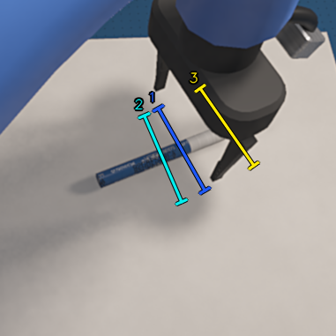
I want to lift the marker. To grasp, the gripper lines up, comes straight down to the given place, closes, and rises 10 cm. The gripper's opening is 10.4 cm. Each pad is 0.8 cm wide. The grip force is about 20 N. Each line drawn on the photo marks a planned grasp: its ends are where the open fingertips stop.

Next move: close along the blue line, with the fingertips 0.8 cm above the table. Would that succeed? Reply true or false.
true
